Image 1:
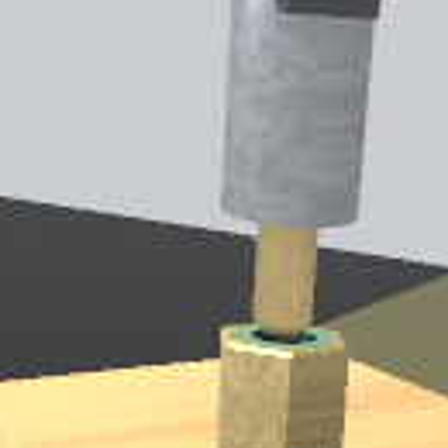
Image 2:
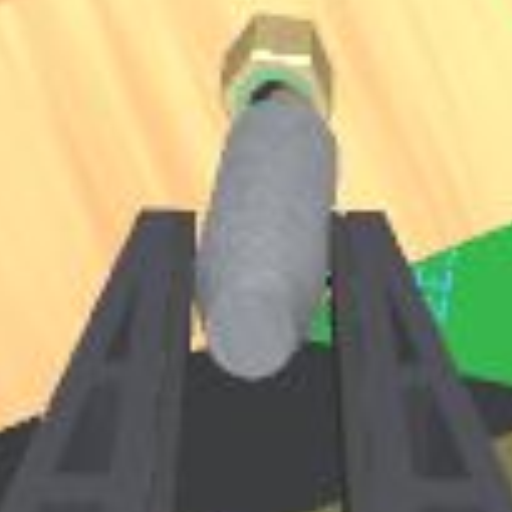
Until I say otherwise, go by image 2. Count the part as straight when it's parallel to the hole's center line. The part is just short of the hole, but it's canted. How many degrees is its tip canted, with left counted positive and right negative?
-4°
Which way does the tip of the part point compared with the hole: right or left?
Right
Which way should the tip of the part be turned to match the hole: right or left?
Left
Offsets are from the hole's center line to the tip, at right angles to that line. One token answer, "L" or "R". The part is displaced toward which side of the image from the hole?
R
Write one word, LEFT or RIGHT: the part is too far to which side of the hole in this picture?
RIGHT
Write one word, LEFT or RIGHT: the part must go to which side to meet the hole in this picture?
LEFT
